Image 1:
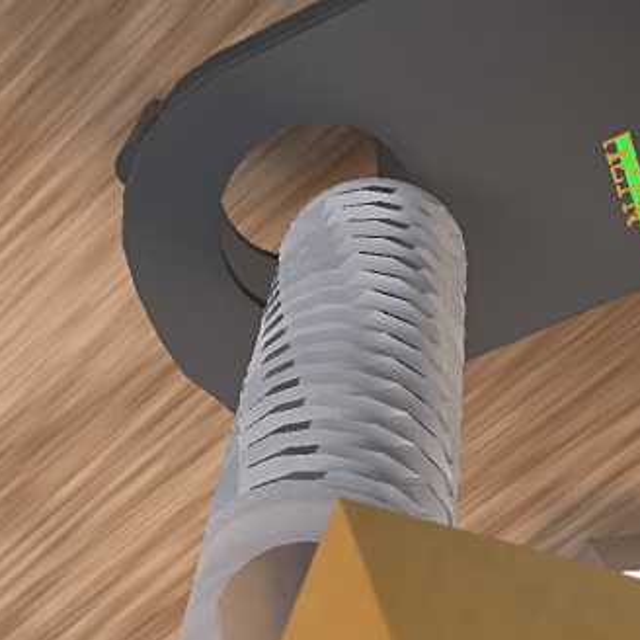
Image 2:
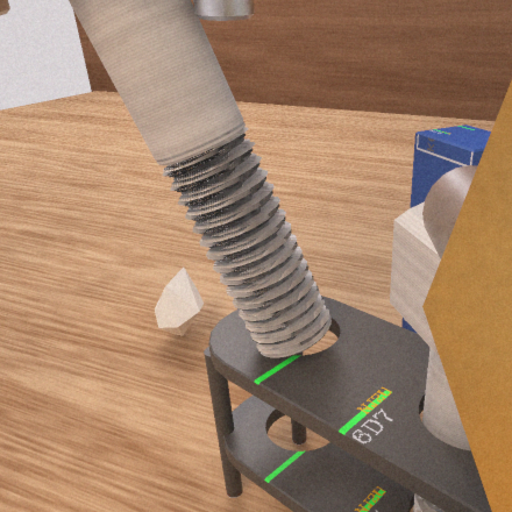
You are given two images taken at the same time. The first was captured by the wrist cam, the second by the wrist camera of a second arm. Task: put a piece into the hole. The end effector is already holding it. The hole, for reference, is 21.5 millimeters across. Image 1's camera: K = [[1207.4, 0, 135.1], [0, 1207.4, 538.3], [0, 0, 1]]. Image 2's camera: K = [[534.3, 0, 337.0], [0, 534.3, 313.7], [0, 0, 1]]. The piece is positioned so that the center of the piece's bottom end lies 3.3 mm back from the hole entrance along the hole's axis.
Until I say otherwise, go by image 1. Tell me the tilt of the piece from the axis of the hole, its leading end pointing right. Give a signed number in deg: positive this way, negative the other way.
9
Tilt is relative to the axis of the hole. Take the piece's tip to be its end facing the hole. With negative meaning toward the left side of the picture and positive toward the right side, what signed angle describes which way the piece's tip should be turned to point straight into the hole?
-9°
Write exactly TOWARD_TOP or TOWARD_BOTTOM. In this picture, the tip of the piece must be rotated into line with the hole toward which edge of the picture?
TOWARD_BOTTOM
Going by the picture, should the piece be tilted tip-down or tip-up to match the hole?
tip-down
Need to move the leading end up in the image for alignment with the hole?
Yes
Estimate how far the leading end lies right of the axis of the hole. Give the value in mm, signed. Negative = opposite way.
5.8
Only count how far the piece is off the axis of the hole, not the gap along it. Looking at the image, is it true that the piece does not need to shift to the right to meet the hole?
Yes
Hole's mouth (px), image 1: (317, 225)
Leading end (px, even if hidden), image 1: (372, 259)
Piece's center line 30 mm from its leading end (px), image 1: (345, 431)
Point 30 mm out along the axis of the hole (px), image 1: (343, 290)
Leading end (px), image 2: (295, 334)
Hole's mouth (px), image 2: (298, 331)
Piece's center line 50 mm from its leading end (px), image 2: (197, 135)
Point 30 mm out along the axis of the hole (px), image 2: (293, 220)
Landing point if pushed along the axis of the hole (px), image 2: (296, 345)
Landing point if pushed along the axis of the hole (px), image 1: (369, 253)
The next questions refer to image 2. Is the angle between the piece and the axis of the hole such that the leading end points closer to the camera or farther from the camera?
Closer
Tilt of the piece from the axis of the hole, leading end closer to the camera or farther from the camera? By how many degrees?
Closer, 3°
